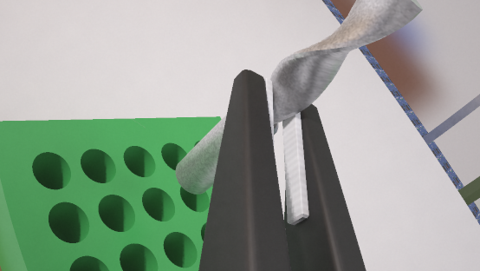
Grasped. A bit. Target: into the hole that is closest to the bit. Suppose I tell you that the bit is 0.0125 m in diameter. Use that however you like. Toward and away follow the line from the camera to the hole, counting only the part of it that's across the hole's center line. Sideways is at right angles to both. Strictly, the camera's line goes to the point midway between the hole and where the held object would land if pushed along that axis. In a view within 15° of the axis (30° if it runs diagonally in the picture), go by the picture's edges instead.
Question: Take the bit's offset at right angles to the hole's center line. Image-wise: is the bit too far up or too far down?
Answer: Too far down
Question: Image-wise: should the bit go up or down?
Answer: Up
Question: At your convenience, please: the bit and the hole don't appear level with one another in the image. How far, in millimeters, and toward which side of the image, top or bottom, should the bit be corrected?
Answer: Toward the top, 1 mm
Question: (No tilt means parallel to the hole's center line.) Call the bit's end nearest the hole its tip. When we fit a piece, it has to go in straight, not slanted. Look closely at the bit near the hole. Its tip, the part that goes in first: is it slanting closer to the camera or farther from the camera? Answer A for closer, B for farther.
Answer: B
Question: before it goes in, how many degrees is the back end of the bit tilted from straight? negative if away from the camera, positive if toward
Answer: +7.4°
